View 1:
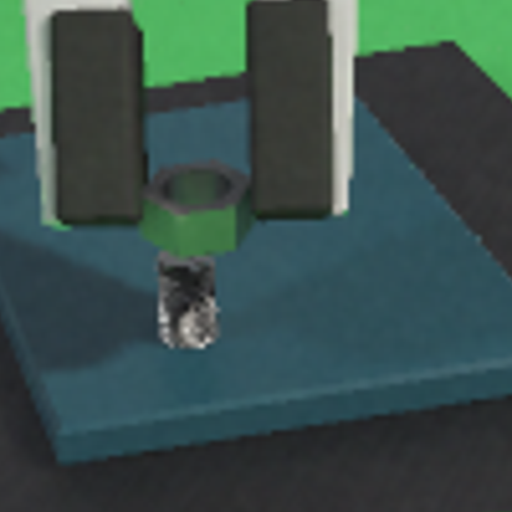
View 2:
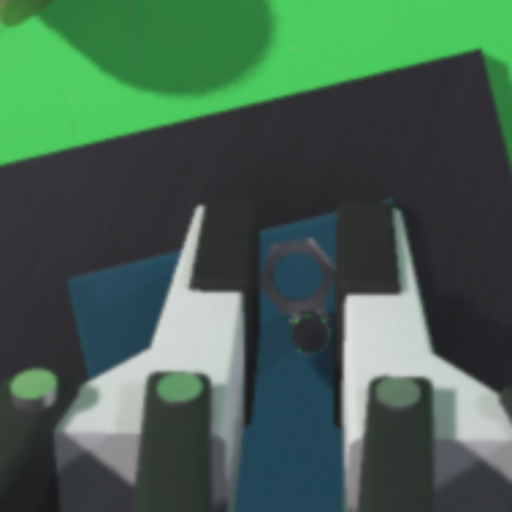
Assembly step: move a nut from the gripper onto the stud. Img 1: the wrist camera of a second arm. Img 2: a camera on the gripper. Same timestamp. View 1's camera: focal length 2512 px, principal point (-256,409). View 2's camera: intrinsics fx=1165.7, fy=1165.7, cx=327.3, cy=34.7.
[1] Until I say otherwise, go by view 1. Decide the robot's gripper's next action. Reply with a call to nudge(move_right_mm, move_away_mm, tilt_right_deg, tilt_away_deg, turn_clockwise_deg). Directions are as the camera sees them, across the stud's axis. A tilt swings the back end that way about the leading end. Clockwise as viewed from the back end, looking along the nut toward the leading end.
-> nudge(-1.5, 9.6, 0, 6, 0)
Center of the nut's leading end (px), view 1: (198,232)
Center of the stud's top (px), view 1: (184,254)
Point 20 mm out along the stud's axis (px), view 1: (175,71)
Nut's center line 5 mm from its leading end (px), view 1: (196,187)
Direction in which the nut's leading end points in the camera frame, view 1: [0.14, 0.82, 0.56]
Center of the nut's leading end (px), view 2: (297,275)
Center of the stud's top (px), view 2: (309,334)
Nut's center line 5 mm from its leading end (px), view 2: (297,276)
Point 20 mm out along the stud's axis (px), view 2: (309,363)
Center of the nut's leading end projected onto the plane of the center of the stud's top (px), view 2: (298,268)
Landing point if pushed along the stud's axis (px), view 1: (201,295)

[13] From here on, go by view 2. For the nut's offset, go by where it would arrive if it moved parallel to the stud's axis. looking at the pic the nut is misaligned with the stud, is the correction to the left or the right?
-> to the right

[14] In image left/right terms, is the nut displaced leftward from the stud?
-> Yes

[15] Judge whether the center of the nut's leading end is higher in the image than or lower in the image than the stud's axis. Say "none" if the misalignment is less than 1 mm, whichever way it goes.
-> Higher

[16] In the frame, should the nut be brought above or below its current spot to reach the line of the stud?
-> Below
